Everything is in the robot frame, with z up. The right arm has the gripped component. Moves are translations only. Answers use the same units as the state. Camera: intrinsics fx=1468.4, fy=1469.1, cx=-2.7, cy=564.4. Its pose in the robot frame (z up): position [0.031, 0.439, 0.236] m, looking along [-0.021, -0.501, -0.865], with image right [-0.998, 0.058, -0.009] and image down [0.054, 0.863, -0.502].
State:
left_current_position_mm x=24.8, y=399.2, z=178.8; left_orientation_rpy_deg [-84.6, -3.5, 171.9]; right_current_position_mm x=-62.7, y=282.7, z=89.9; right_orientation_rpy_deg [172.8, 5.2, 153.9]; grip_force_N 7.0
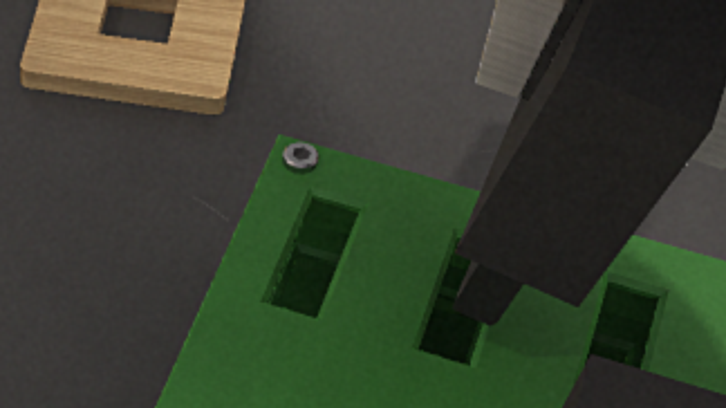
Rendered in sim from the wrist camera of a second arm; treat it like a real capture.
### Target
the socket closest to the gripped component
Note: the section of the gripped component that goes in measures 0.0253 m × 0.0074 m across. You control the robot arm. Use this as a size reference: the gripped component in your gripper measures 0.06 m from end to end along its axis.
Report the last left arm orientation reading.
[-84.6, -3.5, 171.9]
